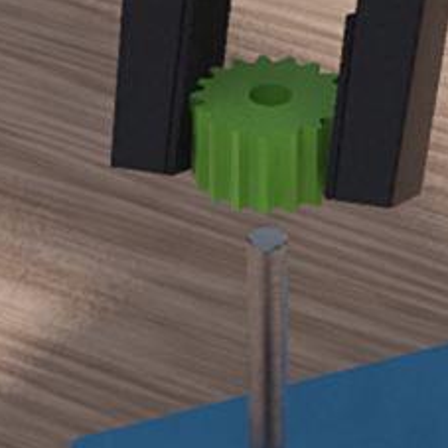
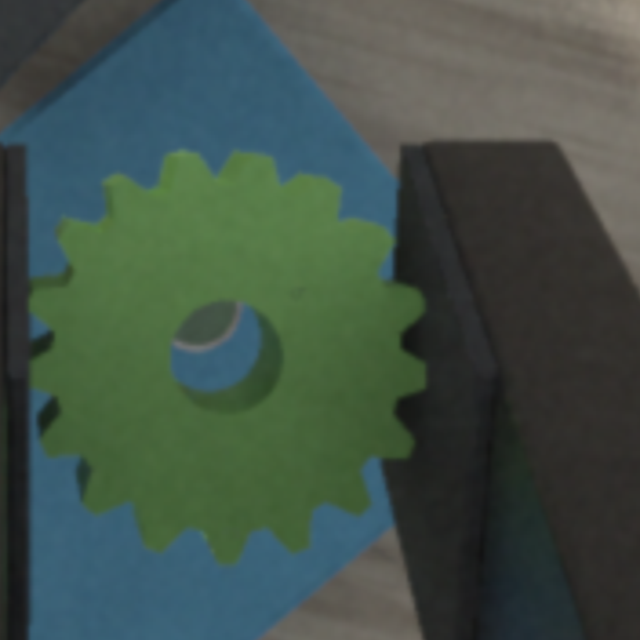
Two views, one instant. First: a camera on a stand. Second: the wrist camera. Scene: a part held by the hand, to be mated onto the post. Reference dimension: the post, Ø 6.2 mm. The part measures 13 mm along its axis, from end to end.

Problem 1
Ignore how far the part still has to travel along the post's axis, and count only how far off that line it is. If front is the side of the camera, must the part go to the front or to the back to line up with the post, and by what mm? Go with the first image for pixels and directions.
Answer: To the front, 1 mm.
